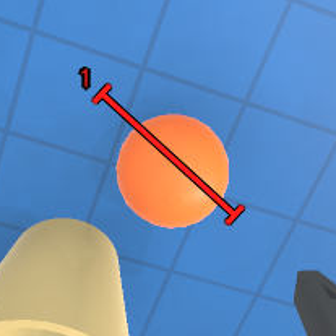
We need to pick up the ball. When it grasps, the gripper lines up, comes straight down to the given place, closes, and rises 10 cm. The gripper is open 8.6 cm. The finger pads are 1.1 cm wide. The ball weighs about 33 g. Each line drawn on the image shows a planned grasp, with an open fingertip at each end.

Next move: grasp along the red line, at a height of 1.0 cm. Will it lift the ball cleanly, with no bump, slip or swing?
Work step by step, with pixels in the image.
Open fingertips: (101, 93) and (234, 214)
Way in: clear.
The fingers overlap it by 3.7 cm from their tips.
Width at the pads: 4.6 cm
Once gripped, the pads press on it head-on.
Weight: about 33 g
Center of mass: (172, 169), 0.1 cm horizontally from the middle of where it's gripped
The pads can hold that.
Answer: Yes.
